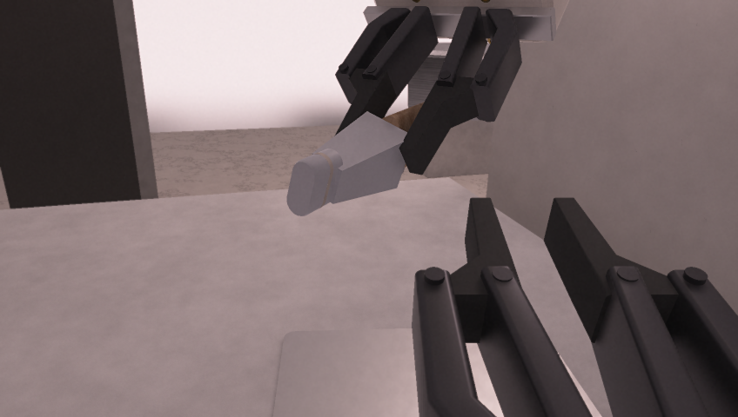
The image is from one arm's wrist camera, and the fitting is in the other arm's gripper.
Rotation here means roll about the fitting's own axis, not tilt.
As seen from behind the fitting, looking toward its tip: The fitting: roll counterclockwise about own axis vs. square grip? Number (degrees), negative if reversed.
+19
